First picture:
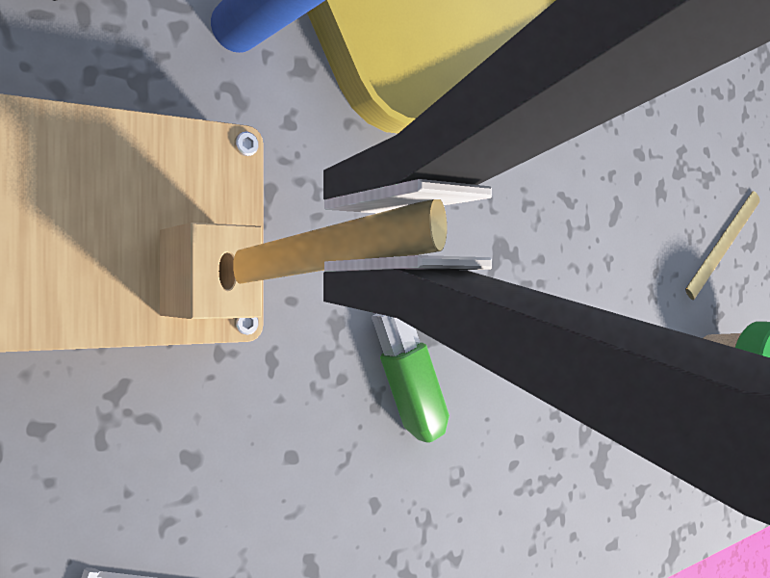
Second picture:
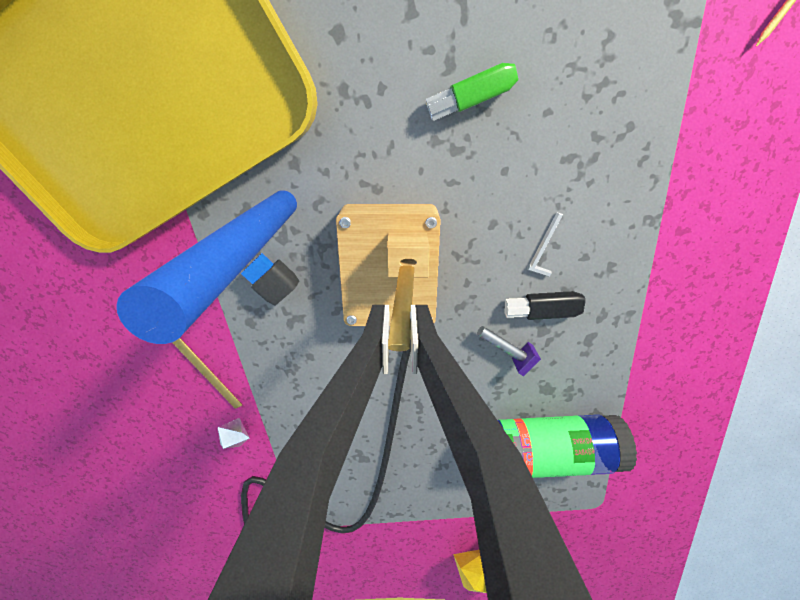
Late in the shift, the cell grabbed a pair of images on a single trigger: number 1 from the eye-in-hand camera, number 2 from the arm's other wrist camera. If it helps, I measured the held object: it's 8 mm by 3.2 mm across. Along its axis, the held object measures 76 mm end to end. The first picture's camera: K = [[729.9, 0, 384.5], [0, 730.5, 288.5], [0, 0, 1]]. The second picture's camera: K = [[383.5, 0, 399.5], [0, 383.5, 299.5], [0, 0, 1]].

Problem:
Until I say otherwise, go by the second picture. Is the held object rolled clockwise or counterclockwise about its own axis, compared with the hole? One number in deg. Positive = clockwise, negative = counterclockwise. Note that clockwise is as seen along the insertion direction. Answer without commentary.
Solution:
0
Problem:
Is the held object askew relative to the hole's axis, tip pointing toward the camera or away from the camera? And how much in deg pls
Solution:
Away, 1 degree
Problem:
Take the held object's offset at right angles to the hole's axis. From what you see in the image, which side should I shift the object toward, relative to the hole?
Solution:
The right
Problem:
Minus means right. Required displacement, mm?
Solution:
-1 mm
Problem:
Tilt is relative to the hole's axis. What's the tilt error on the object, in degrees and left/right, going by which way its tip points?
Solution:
3° right
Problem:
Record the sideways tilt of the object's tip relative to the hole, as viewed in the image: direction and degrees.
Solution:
Right, 3°
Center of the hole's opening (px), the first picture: (227, 271)
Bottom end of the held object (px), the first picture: (239, 266)
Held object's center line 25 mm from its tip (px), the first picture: (286, 256)
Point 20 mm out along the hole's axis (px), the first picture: (260, 269)
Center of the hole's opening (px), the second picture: (408, 262)
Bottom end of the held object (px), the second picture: (406, 268)
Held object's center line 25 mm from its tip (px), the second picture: (404, 287)
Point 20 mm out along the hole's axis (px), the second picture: (409, 277)
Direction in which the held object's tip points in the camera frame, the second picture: [0.06, -0.44, 0.89]
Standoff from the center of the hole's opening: 8 mm
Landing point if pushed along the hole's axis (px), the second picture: (406, 262)
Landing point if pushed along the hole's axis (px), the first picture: (227, 267)
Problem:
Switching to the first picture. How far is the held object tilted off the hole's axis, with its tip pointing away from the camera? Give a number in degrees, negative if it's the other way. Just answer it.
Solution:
-1
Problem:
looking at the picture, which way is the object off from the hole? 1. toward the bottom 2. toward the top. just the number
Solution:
2
